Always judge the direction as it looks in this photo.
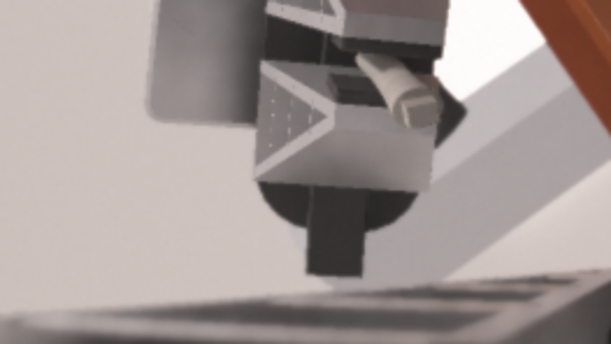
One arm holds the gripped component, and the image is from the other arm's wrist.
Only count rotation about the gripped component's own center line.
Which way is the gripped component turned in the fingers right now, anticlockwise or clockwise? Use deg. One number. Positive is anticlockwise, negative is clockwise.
17
